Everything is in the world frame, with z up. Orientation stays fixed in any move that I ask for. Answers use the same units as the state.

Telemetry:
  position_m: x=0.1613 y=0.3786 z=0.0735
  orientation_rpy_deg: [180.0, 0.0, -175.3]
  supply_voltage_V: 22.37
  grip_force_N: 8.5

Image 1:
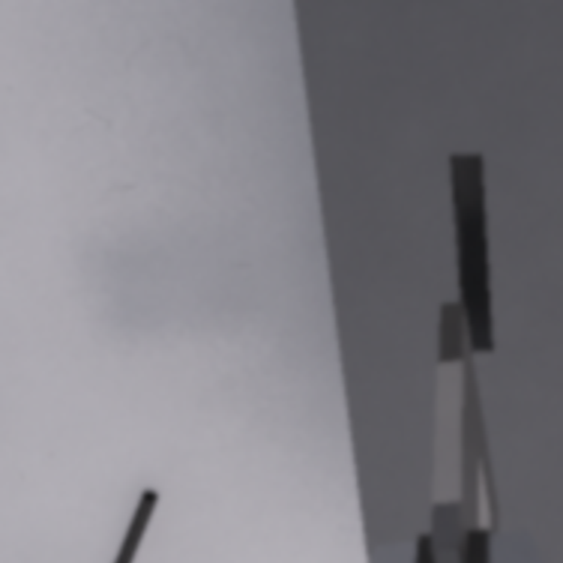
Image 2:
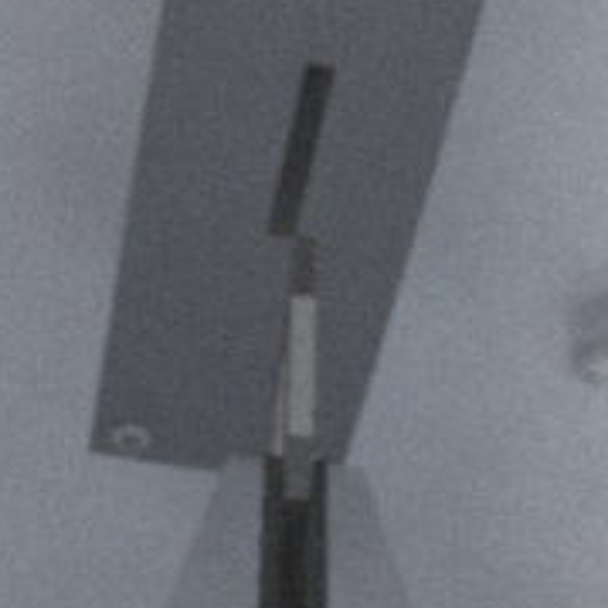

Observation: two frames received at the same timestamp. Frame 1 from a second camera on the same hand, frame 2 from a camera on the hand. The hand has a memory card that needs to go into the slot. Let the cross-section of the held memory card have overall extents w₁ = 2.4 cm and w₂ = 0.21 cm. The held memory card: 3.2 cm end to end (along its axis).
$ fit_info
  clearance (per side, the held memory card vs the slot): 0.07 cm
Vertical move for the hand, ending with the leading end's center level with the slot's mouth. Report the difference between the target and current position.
x=0.0000 y=0.0000 z=-0.0282
